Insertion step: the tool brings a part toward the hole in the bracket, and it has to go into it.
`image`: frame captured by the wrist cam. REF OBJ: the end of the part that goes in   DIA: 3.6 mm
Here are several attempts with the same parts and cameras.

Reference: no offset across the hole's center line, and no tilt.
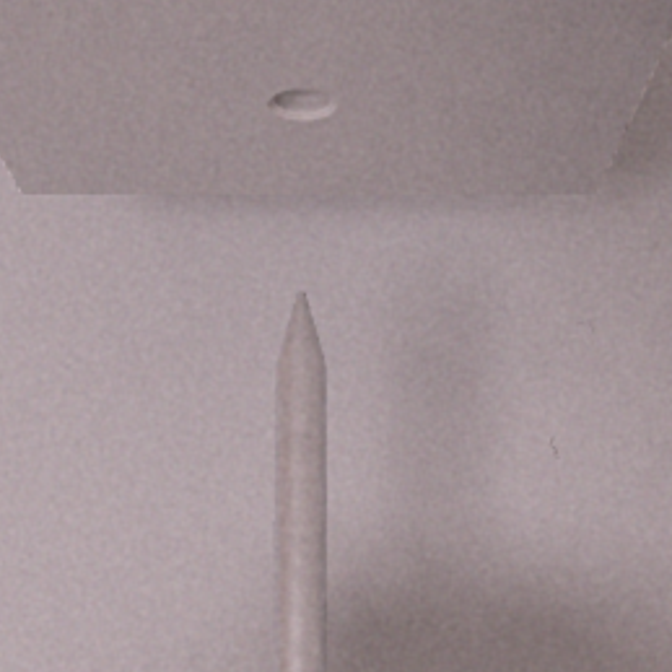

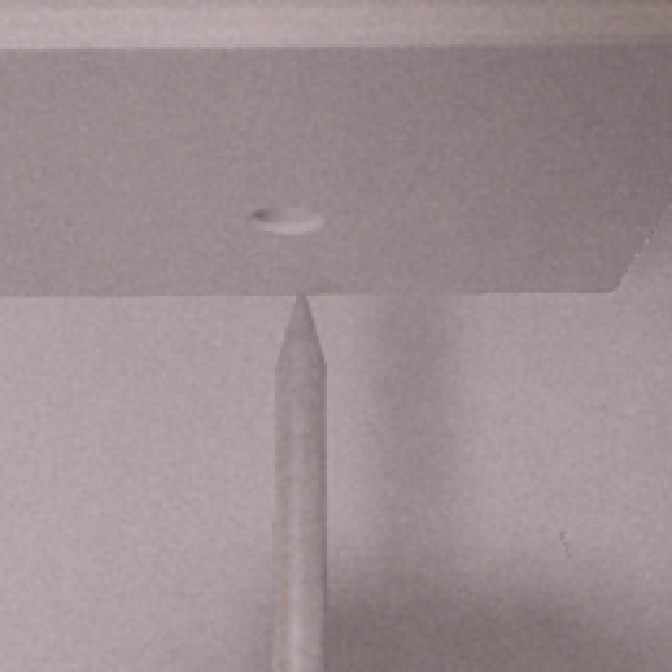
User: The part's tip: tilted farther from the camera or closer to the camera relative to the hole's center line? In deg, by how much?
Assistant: Farther, 2°
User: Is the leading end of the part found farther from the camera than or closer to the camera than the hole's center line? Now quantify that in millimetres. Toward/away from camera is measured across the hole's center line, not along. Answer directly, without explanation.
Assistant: Farther, 9.1 mm
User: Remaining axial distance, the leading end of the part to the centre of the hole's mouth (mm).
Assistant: 2.0 mm

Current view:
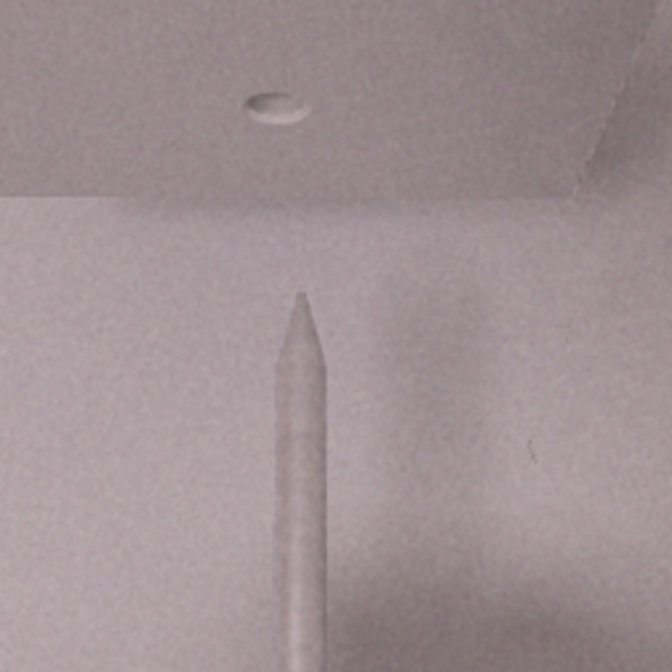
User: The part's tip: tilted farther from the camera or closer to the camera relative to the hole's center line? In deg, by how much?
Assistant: 0°
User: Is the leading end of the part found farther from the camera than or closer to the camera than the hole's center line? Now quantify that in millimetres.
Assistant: Farther, 0.2 mm
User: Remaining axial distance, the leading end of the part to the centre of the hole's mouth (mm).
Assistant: 13.7 mm

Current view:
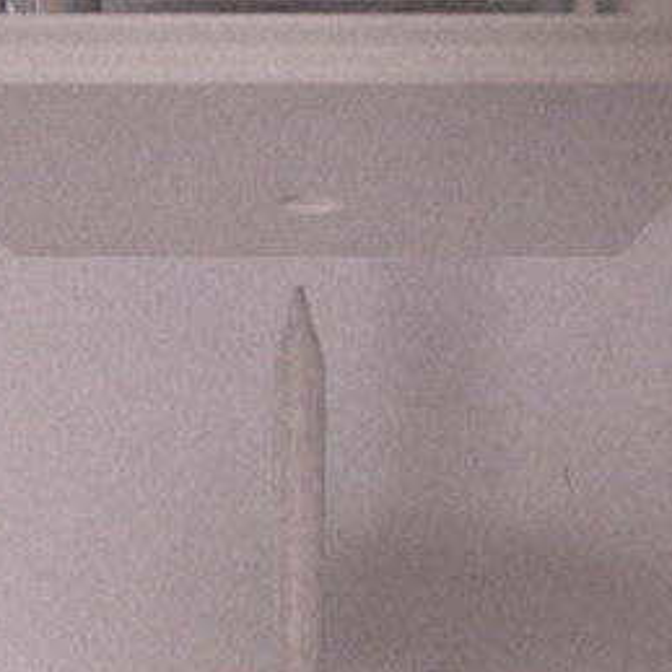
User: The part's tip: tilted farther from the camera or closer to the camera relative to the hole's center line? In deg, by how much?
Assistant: Farther, 5°
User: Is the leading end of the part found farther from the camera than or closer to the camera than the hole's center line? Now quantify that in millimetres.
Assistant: Farther, 2.1 mm
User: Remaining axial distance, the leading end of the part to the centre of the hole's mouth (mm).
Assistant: 5.2 mm

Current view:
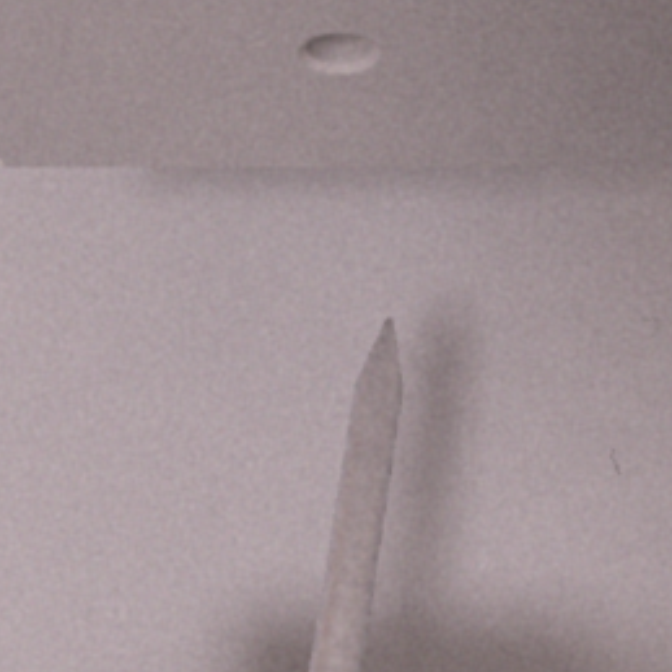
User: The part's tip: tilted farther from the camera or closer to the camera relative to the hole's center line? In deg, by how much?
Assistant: Farther, 7°
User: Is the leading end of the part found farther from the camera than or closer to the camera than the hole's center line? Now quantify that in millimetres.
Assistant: Farther, 21.3 mm
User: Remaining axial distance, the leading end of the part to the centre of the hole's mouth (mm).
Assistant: 9.7 mm

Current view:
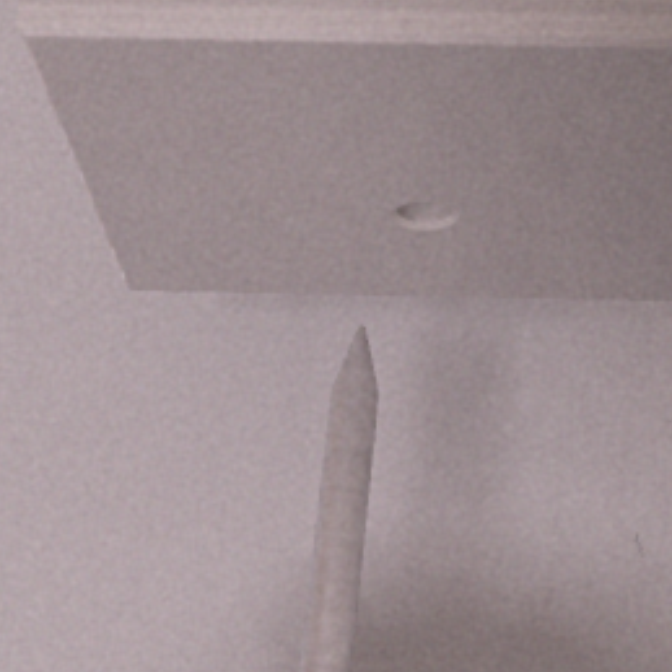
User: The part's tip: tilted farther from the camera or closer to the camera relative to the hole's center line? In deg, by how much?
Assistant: Farther, 9°
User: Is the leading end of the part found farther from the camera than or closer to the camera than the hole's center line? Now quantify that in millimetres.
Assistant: Farther, 4.7 mm
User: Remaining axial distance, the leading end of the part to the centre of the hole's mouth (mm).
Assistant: 6.9 mm

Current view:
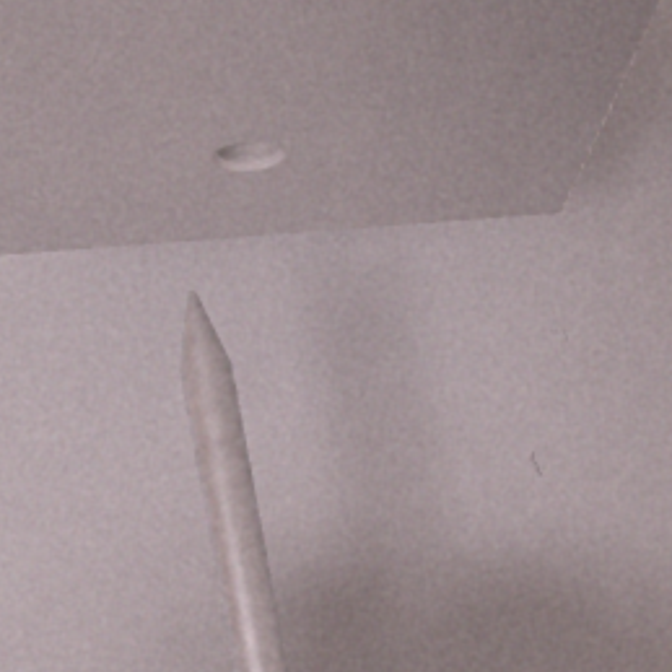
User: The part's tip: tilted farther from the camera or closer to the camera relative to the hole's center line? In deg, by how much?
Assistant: Closer, 2°
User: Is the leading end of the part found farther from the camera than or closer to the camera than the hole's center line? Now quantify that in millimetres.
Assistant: Farther, 1.1 mm
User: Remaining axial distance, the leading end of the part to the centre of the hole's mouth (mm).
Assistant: 8.8 mm

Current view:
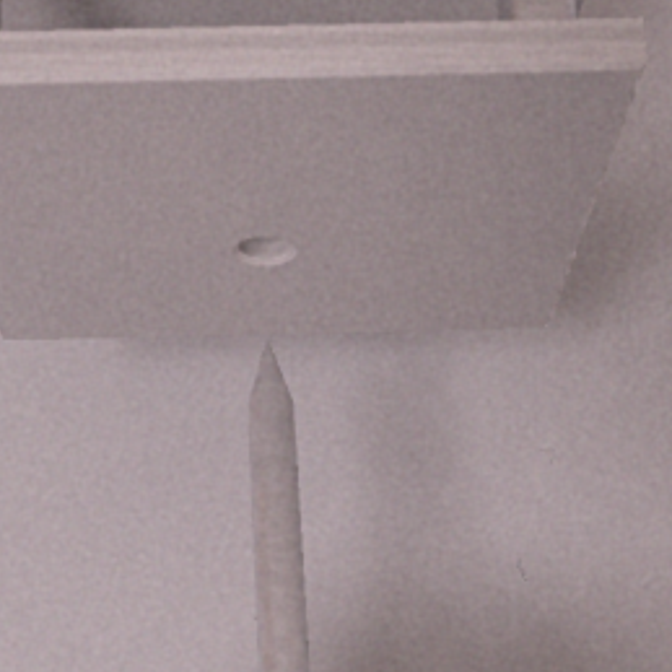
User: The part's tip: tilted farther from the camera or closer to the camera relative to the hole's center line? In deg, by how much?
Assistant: Farther, 10°
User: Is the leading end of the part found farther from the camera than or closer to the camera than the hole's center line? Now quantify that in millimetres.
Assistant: Farther, 2.6 mm
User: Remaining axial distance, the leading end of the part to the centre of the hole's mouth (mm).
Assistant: 6.7 mm
